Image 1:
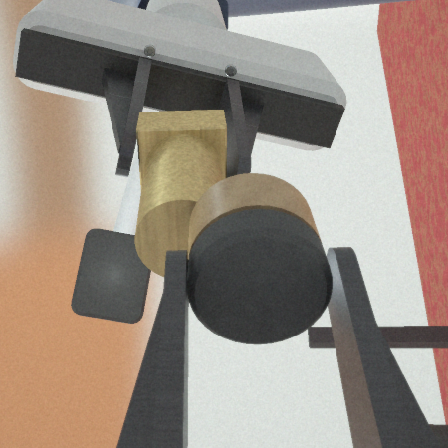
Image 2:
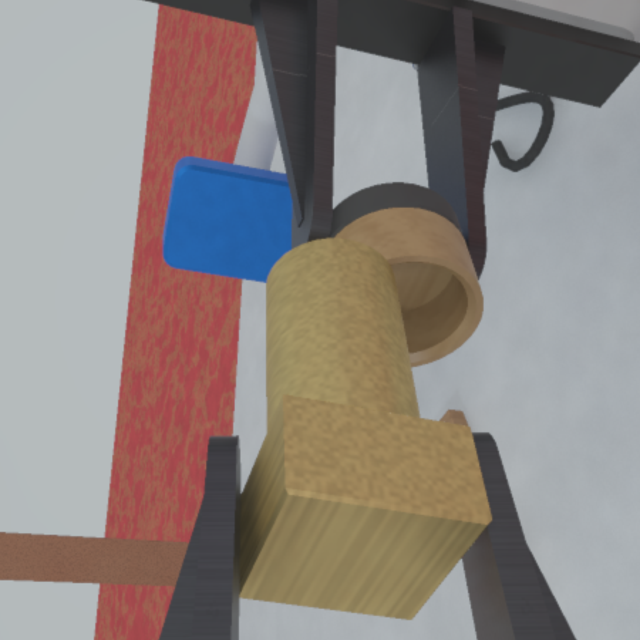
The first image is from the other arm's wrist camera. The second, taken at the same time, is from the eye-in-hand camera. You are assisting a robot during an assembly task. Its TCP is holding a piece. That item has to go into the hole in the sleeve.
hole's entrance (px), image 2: (405, 315)
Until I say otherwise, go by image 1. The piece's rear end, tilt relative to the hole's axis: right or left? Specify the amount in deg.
left, 1 degree
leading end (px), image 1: (182, 241)
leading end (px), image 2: (330, 289)
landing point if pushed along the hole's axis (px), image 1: (182, 244)
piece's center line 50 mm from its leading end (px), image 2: (353, 538)
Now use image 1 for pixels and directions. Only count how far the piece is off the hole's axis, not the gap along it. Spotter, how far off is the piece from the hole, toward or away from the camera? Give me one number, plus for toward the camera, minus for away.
-3.9 mm
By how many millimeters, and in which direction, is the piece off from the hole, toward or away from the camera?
3.9 mm away from the camera
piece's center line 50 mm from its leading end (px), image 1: (183, 152)
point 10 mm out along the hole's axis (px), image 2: (413, 354)
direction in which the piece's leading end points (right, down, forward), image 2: [0.00, -0.67, 0.74]
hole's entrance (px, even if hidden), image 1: (250, 228)
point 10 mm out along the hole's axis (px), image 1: (247, 206)
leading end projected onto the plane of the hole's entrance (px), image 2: (329, 283)
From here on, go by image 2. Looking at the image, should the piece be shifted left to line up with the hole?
No
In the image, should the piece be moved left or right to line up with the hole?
Right
